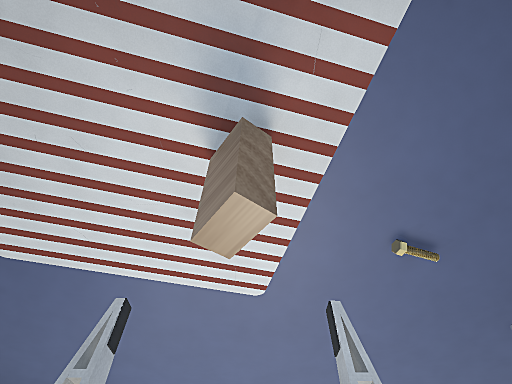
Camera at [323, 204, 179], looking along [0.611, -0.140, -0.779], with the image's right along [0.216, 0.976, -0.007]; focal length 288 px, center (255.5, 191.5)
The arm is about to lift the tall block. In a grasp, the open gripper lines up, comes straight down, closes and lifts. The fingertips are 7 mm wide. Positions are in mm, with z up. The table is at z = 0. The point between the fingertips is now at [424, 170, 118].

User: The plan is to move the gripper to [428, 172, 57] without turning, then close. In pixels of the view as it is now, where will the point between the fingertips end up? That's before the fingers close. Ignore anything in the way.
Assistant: [243, 207]

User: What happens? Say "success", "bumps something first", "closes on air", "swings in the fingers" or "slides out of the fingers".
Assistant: success
